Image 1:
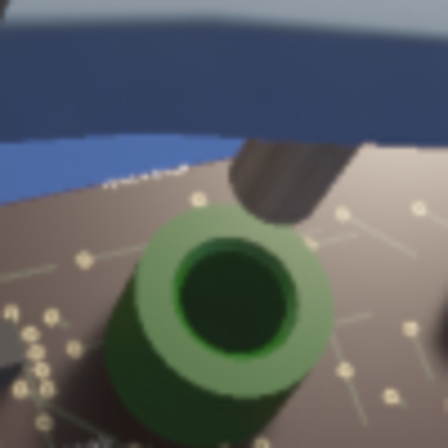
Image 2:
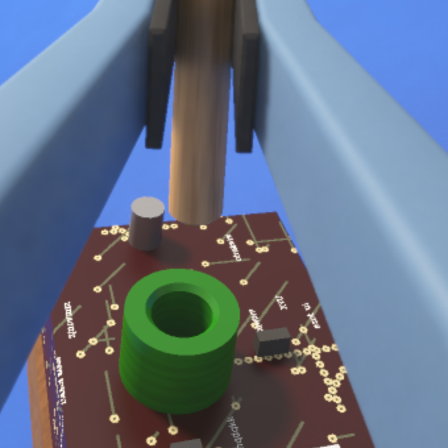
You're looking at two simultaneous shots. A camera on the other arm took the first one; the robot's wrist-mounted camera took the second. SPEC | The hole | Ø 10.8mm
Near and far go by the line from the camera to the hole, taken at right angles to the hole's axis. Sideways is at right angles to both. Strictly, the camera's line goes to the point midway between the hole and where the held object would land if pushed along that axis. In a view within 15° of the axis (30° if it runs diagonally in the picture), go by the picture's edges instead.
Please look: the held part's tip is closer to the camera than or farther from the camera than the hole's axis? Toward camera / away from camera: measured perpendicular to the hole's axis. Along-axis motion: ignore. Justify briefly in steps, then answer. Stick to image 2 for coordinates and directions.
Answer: Image 2: tip at [195, 212], hole at [182, 309]
Image 1: tip at [272, 186], hole at [236, 297]
Let g be the gap along the axis, d the offset away from image 2's camera, and s the offset to the right in image 2
s ≈ 0.2 mm
In image 2 it looks 14.2 mm out along the axis: 0.74 g + 0.68 d = 14.2
In image 1 it looks -2.7 mm across the axis (right is positive): 0.85 d + 0.52 s = -2.7
Solving: g = 22.2 mm, d = -3.3 mm
Answer: closer
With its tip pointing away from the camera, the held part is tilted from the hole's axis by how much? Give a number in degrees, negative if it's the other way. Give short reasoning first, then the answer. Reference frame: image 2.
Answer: Tip at [195, 212]
30 mm back along its center line: [204, 34]
If it were straight, that would be at [216, 41]
The difference has a component of 6.9 px farther from the camera
At about 2.87 px/mm, that's 6.9 / 2.87 = 2.4 mm
Its rear end leans asin(2.4 / 30) = 5° that way, so its tip points closer to the camera
Answer: -5
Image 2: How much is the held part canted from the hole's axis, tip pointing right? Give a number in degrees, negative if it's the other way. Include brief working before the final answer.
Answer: Tip at [195, 212]
30 mm back along its center line: [204, 34]
If it were straight, that would be at [216, 41]
The difference has a component of 12.8 px left
At about 6.76 px/mm, that's 12.8 / 6.76 = 1.9 mm
Its rear end leans asin(1.9 / 30) = 4° that way, so its tip points right
Answer: +4
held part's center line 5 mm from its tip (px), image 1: [293, 156]
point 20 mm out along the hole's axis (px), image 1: [299, 200]
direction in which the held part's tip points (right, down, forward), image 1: [-0.41, 0.65, 0.64]
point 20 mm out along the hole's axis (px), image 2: [194, 211]
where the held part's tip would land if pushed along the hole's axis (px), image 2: [181, 323]
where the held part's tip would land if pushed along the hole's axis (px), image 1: [203, 296]
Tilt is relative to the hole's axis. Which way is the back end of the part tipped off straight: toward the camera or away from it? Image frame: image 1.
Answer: The back end is tipped away from the camera.
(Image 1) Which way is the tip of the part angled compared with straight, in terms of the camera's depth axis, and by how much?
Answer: Toward the camera, 5°
